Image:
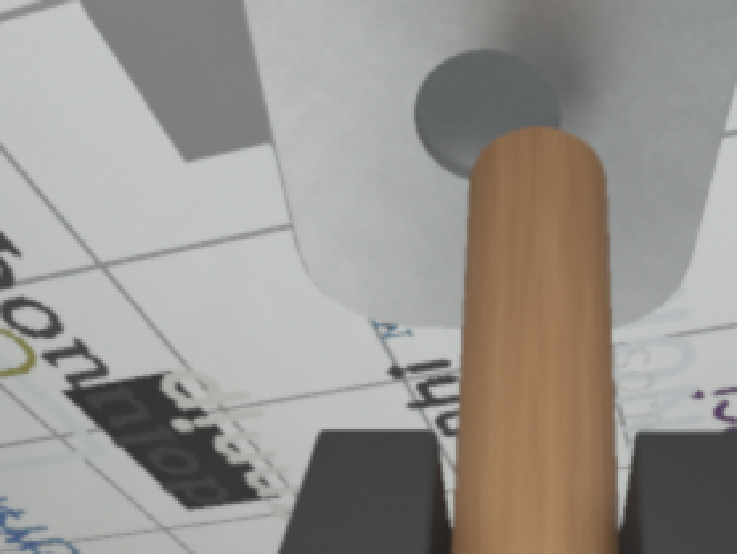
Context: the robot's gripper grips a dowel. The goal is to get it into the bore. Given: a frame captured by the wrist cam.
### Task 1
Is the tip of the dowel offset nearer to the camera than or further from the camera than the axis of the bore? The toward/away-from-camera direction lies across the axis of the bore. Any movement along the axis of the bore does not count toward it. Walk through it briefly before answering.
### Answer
Tip at [538, 180], bore at [487, 121]
Gap along the axis ≈ 6.0 mm
Pushed straight in, it lands at [538, 133]
Its miss has a component of 10.3 px further from the camera
Scale that way ≈ 10.19 px/mm
Offset = 10.3 / 10.19 = 1.0 mm
=> Further
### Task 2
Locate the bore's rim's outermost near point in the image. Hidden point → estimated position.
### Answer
[486, 49]
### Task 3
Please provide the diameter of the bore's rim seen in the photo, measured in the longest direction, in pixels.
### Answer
147 px
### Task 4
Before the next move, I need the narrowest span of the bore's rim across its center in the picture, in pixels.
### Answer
132 px
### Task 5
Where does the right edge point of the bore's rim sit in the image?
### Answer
[560, 123]
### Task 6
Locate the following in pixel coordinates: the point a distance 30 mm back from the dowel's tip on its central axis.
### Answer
[536, 471]
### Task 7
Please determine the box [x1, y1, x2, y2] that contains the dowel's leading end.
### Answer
[481, 130, 594, 226]
